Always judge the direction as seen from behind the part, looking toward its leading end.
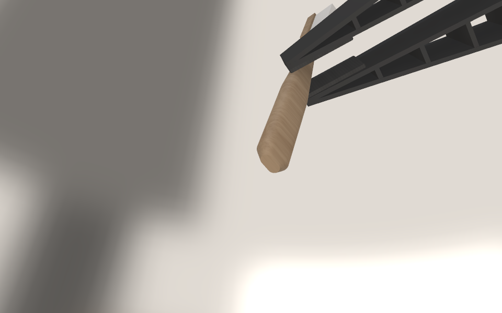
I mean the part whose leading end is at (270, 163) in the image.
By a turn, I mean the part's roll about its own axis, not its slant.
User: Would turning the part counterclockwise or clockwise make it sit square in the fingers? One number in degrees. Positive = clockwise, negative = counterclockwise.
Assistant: -11
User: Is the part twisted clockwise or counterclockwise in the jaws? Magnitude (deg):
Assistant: Clockwise, 11 degrees
